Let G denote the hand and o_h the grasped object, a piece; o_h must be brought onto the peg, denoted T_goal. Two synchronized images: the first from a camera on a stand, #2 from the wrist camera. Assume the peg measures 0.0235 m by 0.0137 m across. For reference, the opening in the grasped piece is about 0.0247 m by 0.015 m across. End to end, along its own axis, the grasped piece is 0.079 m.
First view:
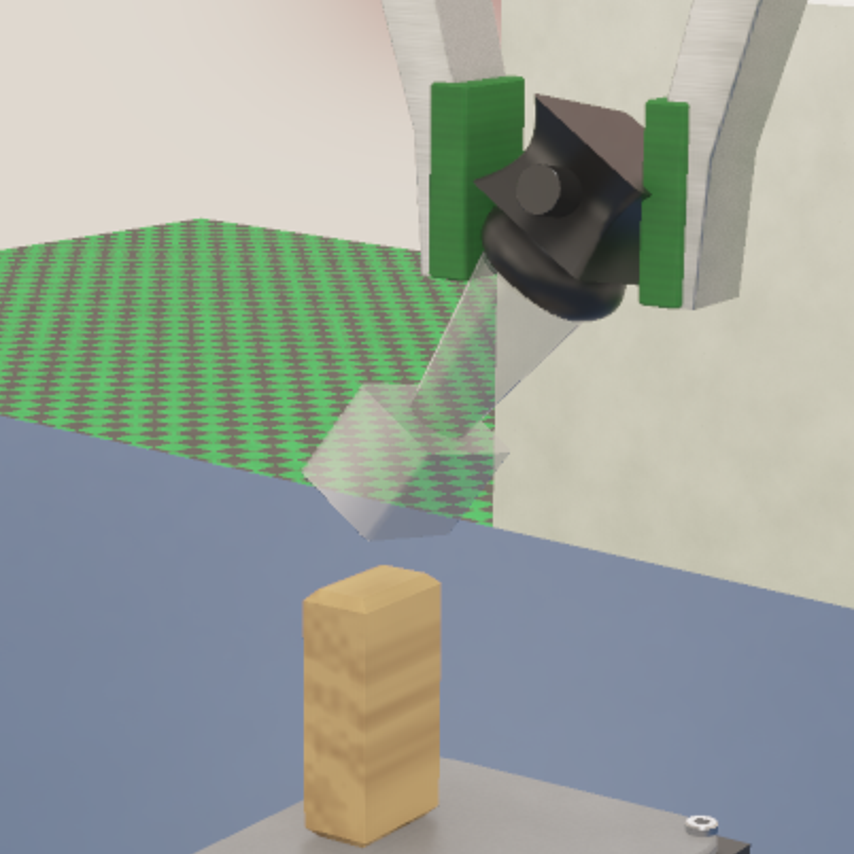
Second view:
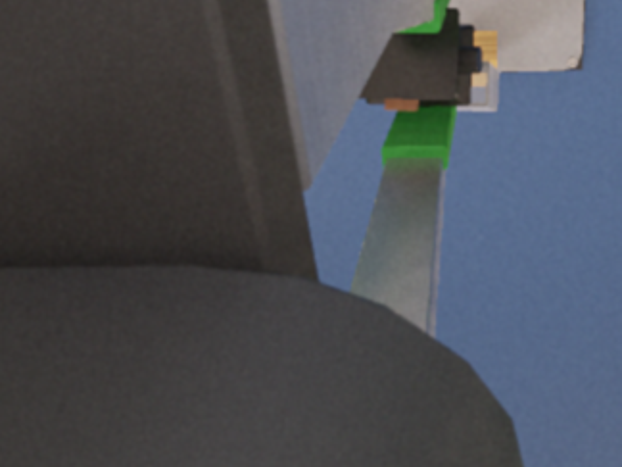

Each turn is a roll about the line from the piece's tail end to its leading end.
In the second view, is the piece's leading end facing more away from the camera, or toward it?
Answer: Away
